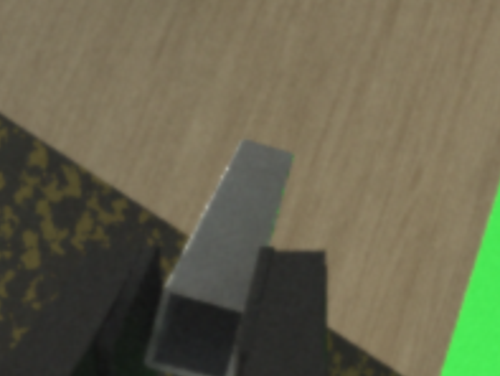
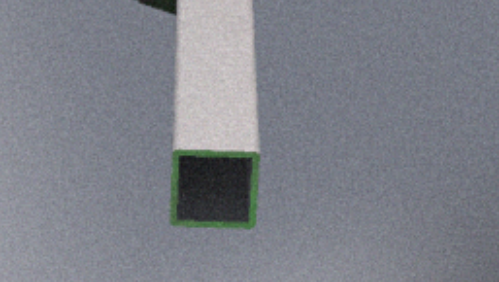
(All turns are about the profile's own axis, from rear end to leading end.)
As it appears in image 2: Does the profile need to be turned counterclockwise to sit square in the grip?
no

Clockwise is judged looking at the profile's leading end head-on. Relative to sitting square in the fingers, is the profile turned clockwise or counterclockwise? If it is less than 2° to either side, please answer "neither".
counterclockwise

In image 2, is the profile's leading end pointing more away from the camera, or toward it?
toward
